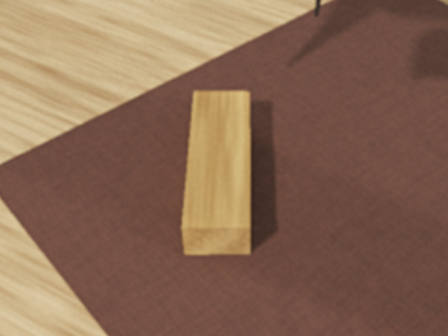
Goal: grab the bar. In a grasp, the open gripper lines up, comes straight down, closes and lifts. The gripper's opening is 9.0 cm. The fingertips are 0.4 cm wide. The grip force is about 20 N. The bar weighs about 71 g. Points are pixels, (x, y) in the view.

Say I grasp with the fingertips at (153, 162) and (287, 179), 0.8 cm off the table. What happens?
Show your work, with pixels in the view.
Way in: clear.
The fingers overlap it by 1.7 cm from their tips.
Width at the pads: 4.0 cm
Once gripped, the pads press on it about 10° from head-on.
Weight: about 71 g
Center of mass: (219, 166), 0.2 cm horizontally from the middle of where it's gripped
The pads can hold that.
Answer: It's held firmly, and lifts cleanly.
